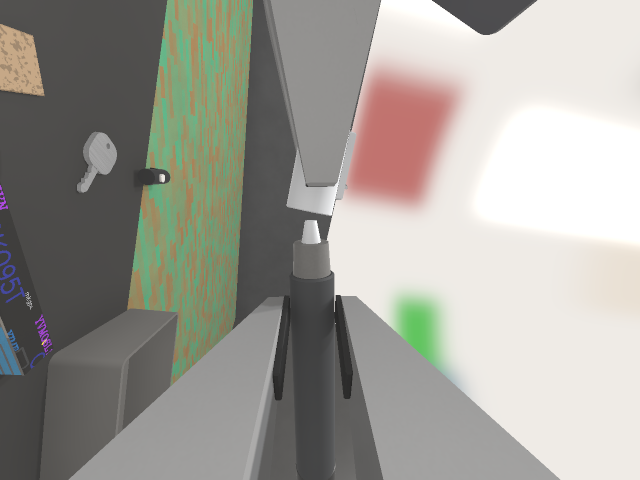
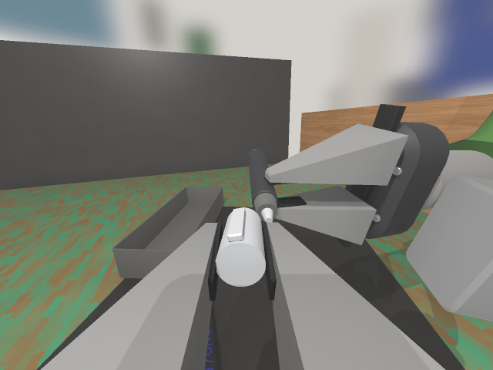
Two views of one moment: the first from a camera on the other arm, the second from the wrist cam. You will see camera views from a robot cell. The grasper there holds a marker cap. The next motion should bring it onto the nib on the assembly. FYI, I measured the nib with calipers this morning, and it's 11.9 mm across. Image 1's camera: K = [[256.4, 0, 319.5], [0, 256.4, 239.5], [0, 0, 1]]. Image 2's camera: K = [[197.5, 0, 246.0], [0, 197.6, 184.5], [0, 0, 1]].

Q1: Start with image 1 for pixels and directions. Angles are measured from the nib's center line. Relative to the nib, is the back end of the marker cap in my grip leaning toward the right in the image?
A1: Yes

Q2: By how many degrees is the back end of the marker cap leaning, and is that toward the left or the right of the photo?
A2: 13°, toward the right.

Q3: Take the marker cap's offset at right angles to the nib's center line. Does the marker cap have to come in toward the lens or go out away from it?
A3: in

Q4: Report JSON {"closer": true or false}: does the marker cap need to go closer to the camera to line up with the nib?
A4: {"closer": true}

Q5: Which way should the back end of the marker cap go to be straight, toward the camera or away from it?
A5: Toward the camera, by 4°.
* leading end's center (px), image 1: (309, 211)
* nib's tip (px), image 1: (310, 220)
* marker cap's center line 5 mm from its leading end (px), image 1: (311, 197)
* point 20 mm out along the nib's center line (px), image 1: (309, 151)
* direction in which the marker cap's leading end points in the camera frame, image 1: [-0.21, 0.97, 0.12]
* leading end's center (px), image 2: (244, 223)
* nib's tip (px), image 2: (268, 221)
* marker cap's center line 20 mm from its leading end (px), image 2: (241, 247)
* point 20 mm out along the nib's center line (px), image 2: (275, 253)
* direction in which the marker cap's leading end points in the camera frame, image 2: [0.03, -0.25, 0.97]
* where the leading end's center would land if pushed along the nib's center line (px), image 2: (244, 221)
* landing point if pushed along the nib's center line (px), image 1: (309, 216)

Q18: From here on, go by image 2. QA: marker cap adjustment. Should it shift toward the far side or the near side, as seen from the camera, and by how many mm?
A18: Far side, 1.4 mm

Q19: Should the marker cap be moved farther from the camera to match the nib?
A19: Yes

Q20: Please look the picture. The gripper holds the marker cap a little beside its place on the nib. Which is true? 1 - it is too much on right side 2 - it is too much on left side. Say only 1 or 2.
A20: 2

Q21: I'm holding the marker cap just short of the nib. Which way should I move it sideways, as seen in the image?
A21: Right.
